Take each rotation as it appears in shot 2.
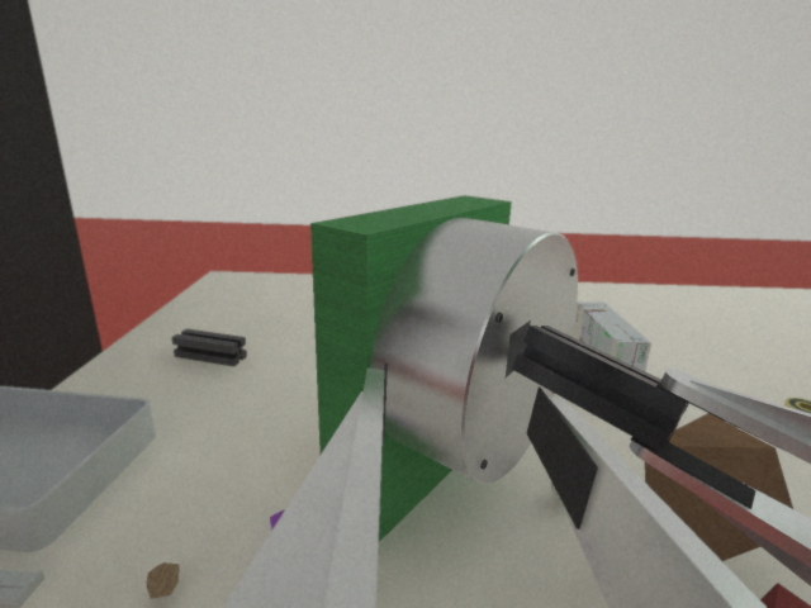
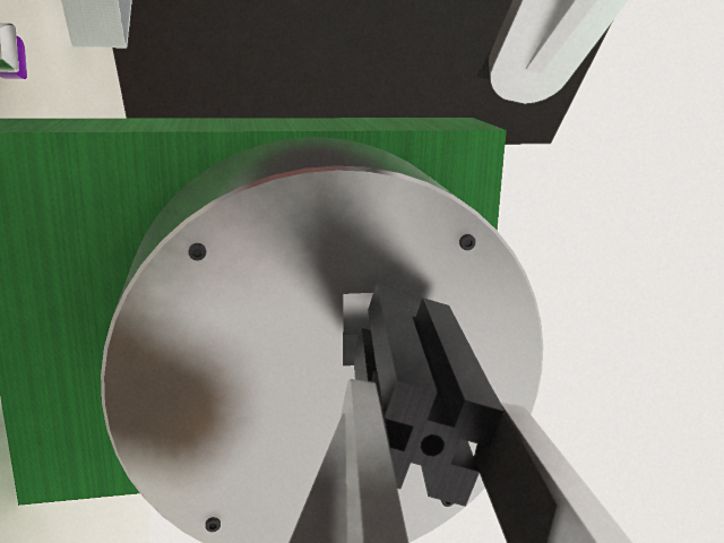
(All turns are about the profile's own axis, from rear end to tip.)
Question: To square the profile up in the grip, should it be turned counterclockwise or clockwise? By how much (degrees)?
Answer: counterclockwise, 7 deg
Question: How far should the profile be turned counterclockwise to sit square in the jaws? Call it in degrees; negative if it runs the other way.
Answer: 7
